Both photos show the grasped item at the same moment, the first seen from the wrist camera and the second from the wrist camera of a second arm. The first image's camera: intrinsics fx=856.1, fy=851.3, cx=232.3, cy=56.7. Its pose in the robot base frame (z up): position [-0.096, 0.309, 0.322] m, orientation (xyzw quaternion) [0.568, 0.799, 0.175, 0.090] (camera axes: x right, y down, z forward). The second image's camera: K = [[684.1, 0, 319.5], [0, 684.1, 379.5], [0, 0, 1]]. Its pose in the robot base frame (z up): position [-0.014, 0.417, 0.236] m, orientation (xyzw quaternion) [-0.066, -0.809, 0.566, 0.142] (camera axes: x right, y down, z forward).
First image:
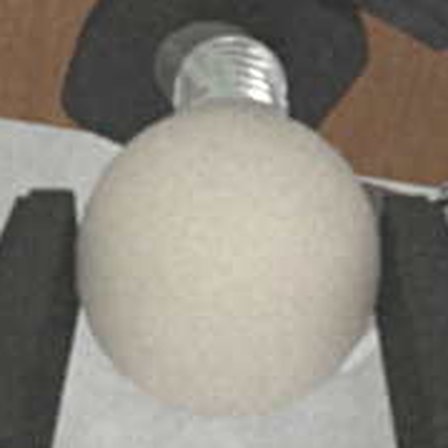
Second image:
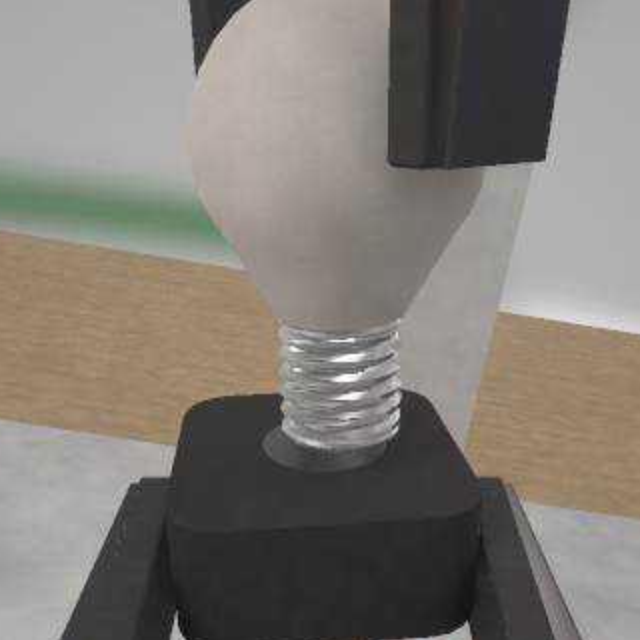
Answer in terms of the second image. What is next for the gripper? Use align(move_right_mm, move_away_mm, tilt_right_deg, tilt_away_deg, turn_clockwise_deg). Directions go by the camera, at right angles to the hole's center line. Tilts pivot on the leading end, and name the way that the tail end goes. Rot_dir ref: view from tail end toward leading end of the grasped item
align(-2.4, 2.3, 0, 0, 0)
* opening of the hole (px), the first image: (210, 70)
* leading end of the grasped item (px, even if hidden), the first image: (231, 78)
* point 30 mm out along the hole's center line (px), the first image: (204, 194)
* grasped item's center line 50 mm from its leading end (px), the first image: (226, 334)
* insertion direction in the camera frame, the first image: [0.01, -0.53, 0.85]
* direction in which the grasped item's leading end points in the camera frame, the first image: [0.01, -0.53, 0.85]
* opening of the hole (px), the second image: (324, 441)
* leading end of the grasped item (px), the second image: (341, 427)
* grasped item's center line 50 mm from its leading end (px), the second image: (337, 33)
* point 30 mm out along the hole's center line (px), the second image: (320, 235)
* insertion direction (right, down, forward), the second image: [0.02, 0.93, 0.37]
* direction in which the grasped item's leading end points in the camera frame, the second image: [0.02, 0.93, 0.37]
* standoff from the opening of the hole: 3.3 mm
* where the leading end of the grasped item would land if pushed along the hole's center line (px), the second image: (341, 448)
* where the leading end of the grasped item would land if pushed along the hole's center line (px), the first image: (231, 67)
